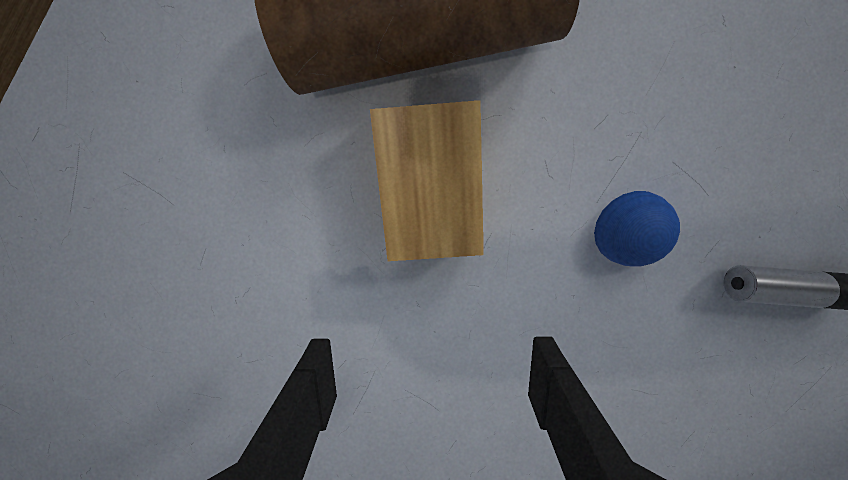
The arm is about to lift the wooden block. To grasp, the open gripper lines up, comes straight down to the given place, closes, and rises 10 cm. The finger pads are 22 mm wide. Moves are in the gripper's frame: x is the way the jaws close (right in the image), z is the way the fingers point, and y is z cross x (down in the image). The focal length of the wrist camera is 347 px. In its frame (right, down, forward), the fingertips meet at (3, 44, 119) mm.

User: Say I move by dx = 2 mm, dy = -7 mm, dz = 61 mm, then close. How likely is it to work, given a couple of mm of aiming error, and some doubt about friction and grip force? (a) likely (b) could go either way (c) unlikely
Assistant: c

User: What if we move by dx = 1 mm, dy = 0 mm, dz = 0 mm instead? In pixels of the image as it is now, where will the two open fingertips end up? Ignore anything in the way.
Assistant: (337, 368) and (533, 366)

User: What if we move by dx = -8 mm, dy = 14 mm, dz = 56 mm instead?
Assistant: (349, 318) and (481, 316)
